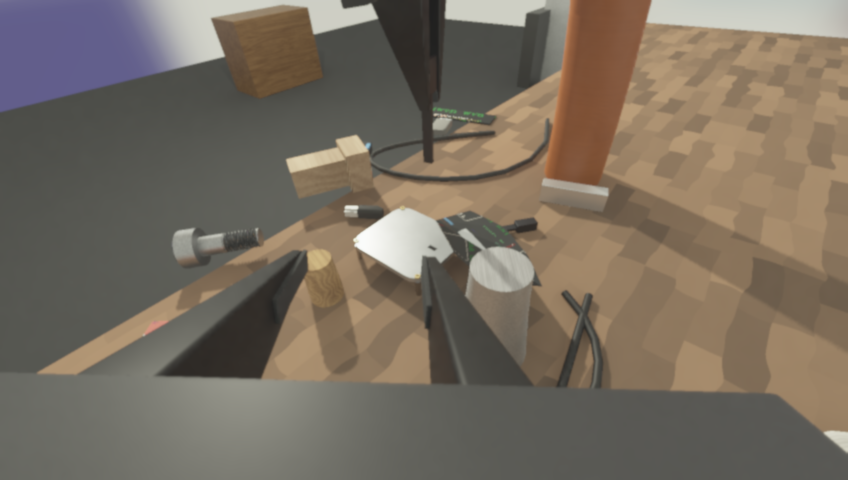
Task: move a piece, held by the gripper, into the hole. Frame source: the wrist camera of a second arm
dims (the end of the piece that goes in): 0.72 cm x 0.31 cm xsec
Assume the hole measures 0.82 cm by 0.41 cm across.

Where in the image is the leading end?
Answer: [428, 162]
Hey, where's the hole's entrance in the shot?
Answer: [432, 247]
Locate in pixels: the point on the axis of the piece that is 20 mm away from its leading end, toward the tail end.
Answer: [427, 137]
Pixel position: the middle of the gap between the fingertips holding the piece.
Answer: [430, 105]
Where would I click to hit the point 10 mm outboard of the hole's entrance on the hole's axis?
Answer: [432, 239]
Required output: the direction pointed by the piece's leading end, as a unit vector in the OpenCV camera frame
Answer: [0.05, 0.73, 0.68]
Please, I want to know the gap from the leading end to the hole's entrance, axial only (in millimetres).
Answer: 87.2
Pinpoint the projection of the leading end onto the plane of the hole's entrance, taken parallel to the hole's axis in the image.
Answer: [431, 247]
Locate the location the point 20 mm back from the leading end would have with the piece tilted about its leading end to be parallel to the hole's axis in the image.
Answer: [427, 137]
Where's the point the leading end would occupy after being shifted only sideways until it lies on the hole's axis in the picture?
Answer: [429, 162]
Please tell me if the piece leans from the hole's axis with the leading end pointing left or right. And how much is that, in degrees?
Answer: 0°
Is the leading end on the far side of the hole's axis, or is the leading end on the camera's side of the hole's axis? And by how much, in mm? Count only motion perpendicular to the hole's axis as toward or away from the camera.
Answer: 0.5 mm to the far side
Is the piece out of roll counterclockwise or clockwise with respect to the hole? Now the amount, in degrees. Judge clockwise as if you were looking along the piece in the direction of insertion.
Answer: Can't tell exactly from this view: probably between 15° clockwise and 30° counterclockwise. I'd look again from closer, or from another side.
